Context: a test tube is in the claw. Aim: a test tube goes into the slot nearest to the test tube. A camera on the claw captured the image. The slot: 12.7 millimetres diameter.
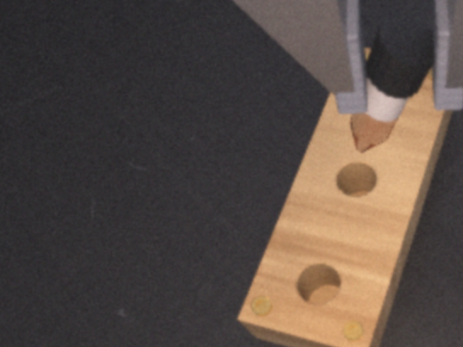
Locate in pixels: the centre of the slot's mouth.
(356, 178)
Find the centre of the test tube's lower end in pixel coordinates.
(360, 148)
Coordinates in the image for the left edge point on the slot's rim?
(336, 181)
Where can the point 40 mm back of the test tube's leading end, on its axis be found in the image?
(407, 43)
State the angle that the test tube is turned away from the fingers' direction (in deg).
21°
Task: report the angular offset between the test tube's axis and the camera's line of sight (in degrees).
39°
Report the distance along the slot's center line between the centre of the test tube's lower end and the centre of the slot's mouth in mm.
14.7 mm
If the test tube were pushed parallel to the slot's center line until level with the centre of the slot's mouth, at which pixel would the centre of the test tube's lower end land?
(365, 176)
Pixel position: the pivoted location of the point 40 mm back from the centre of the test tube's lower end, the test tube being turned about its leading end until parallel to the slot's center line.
(342, 37)
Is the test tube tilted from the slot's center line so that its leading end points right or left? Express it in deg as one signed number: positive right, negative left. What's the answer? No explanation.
-21
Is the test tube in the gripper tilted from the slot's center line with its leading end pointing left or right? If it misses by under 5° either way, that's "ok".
Left
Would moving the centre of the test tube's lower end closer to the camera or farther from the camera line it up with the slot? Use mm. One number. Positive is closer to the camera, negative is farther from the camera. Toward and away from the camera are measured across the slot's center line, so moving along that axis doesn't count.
0.1
